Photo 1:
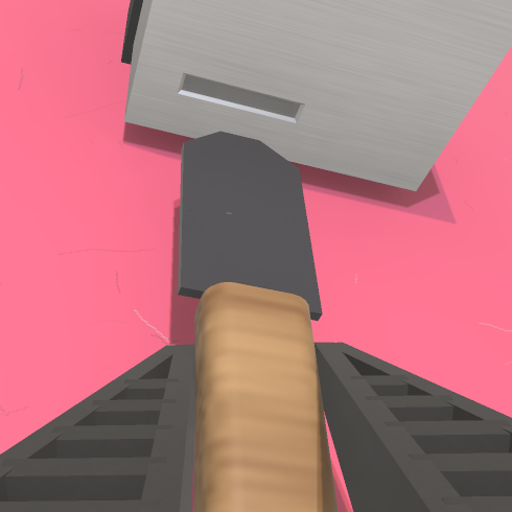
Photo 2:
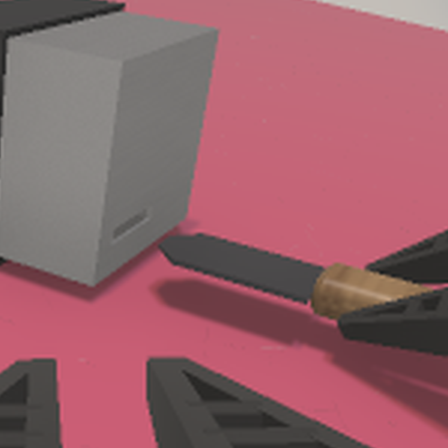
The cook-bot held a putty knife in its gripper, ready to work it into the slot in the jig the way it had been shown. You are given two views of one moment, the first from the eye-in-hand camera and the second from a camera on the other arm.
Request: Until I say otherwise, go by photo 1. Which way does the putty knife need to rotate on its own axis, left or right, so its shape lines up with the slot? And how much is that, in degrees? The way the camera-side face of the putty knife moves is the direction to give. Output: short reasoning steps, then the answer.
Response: Across its tip, its midline runs from [220, 132] to [258, 142]
Matched to the slot, that would run from [220, 132] to [258, 142]
So it's rolled about 0°
Answer: 0°

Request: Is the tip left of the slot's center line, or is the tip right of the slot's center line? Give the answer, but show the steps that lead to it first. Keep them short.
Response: Tip at [239, 137], slot at [241, 98]
Gap along the axis ≈ 11.4 mm
Pushed straight in, it lands at [237, 108]
Its miss has a component of 4.8 px left
Scale that way ≈ 4.36 px/mm
Offset = 4.8 / 4.36 = 1.1 mm
Answer: left

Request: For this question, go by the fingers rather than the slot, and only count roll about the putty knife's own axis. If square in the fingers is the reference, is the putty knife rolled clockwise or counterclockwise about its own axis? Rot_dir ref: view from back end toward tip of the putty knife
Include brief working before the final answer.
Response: Across its tip, its midline runs from [220, 132] to [258, 142]
Square in the fingers, that would run from [219, 138] to [260, 137]
So it's rolled about 17° clockwise
Answer: clockwise

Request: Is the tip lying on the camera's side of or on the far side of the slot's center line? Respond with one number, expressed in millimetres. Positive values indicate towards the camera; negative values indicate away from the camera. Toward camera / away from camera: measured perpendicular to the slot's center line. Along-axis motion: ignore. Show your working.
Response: Photo 1: tip at [239, 137], slot at [241, 98]
Photo 2: tip at [164, 241], slot at [132, 224]
Let g be the gap along the axis, d the offset away from photo 1's camera, and s the offset to the right in photo 1
s ≈ -1.1 mm
In photo 1 it looks 8.1 mm out along the axis: 0.52 g + 0.85 d + 0.01 s = 8.1
In photo 2 it looks 11.0 mm out along the axis: 0.94 g + 0.24 d + 0.25 s = 11.0
Solving: g = 11.3 mm, d = 2.6 mm
Answer: -2.6

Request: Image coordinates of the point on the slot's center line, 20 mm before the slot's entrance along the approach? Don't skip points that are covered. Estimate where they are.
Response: [245, 150]

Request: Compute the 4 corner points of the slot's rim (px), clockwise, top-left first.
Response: [185, 76], [301, 106], [294, 120], [181, 91]

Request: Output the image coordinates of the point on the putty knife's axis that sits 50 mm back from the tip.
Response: [251, 306]

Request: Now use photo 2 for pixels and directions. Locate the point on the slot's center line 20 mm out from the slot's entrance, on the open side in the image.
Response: [190, 240]

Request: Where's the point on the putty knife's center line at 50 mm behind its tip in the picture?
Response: [320, 286]

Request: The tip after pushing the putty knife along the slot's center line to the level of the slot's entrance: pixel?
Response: [131, 232]

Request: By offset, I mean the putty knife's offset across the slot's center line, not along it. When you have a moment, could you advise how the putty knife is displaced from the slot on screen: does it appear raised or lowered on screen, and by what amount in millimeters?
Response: Lowered, 2.5 mm

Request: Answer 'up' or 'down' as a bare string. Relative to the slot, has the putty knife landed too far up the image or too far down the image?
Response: down
